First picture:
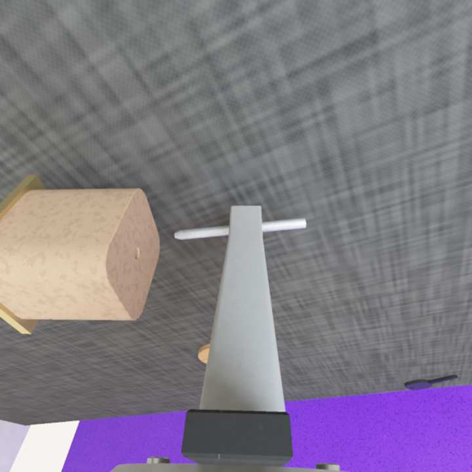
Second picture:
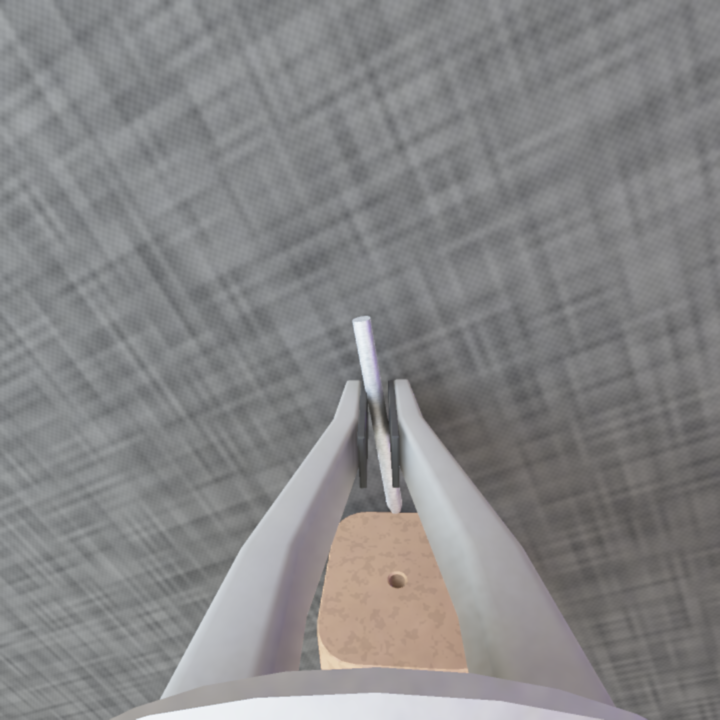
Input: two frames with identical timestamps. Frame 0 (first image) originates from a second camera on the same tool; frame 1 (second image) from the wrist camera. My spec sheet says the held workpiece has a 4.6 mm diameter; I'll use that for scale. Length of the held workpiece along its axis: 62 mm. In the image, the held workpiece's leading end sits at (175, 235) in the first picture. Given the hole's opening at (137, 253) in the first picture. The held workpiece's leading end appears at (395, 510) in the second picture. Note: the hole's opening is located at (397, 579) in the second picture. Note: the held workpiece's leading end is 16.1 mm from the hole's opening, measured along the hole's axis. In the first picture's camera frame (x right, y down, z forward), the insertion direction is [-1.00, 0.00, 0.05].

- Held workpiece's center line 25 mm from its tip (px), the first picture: (225, 230)
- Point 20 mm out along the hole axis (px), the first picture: (179, 253)
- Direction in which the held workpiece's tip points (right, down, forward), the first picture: [-0.98, 0.09, 0.15]
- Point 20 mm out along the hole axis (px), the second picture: (396, 527)
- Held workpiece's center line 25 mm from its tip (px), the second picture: (383, 441)
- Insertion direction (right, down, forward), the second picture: [0.04, 0.93, 0.38]
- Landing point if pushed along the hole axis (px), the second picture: (396, 550)
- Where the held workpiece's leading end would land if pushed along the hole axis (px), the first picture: (143, 235)

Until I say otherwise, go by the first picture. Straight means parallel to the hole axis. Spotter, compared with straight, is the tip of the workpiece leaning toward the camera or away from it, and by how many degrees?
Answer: Away from the camera, 6.0°

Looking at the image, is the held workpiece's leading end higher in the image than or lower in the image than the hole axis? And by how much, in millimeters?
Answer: 8 mm higher

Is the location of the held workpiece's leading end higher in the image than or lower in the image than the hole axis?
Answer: Higher

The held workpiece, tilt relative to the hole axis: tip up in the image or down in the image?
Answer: Down

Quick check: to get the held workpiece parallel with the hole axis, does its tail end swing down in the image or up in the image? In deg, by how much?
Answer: 4.8° down

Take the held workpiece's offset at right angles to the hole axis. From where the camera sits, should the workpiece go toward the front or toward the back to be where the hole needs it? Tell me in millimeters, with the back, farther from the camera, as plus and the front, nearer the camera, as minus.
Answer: -7 mm

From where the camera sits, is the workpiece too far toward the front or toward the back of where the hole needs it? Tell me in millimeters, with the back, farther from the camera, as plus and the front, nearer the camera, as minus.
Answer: +7 mm
